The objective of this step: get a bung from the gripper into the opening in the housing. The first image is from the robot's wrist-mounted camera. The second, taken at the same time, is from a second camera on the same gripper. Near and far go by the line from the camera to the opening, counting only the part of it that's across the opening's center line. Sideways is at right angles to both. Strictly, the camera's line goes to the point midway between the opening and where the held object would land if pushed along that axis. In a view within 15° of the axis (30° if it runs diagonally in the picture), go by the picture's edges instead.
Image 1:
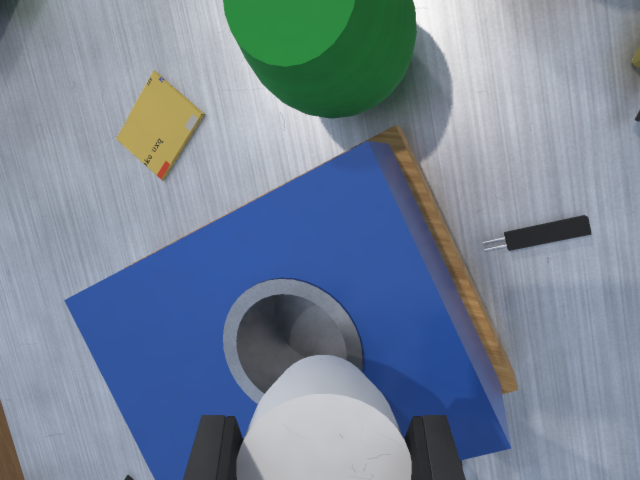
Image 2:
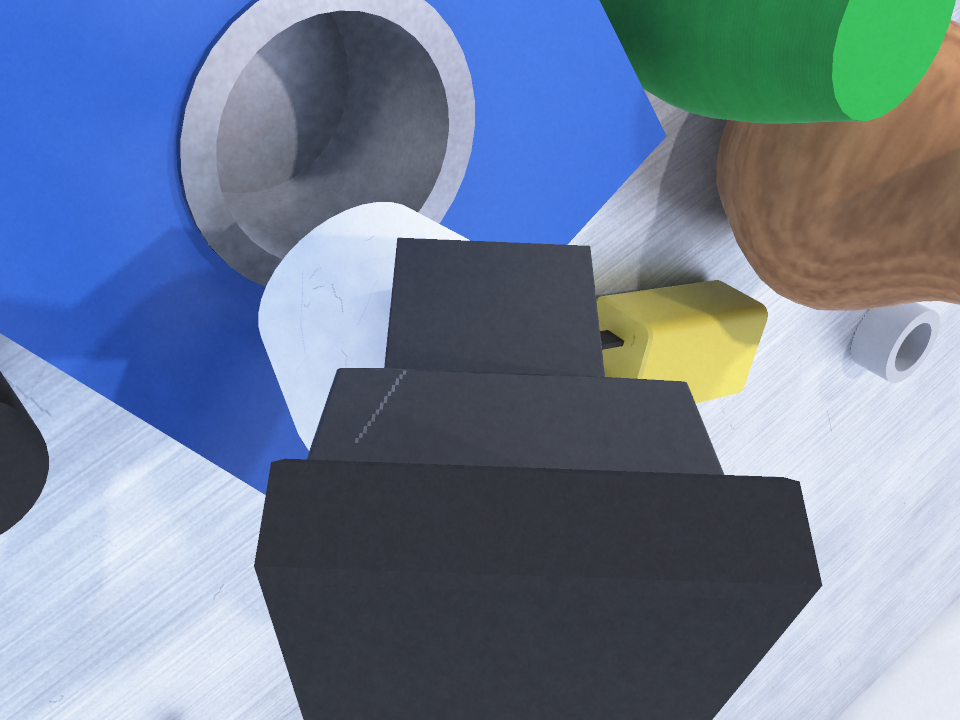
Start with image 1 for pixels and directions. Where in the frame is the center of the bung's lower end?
[322, 401]
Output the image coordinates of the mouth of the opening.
[289, 350]
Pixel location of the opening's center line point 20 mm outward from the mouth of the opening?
[260, 384]
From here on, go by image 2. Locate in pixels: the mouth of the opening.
[340, 146]
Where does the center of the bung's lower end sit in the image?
[347, 285]
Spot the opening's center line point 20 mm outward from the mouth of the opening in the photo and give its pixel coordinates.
[421, 199]
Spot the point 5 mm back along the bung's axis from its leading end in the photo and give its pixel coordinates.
[368, 309]
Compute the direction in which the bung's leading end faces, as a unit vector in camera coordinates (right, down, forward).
[-0.61, -0.65, 0.45]
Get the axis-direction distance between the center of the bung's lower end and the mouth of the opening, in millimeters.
10.4
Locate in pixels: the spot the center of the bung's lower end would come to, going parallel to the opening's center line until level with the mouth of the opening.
[311, 254]
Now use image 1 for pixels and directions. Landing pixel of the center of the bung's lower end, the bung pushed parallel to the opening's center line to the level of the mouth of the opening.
[333, 382]
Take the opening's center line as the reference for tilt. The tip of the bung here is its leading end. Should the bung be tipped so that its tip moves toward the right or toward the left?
Its tip should move toward the right.
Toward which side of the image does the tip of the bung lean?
Left
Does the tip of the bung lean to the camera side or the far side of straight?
It leans to the far side, by 11°.
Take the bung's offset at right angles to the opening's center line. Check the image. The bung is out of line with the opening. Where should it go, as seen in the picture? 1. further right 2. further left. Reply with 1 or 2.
2
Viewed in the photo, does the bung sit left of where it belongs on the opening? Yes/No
No
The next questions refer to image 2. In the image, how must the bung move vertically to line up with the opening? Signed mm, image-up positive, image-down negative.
+13.9 mm
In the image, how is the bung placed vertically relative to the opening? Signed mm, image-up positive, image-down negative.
-13.9 mm
